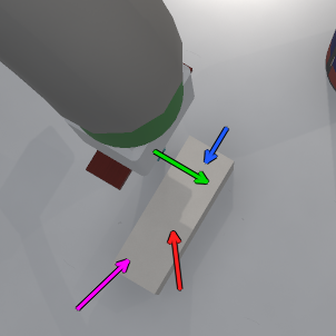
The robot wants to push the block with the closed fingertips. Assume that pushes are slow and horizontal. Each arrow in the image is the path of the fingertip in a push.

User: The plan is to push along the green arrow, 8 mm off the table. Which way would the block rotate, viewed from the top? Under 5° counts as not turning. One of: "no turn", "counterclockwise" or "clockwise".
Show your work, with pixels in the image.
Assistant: The push goes from (155, 151) to (206, 181).
In the image, it goes mostly right.
The center of mass is at (173, 216).
The push's line passes above the center of mass.
Pushing right, above the center of mass, turns it clockwise.
Answer: clockwise
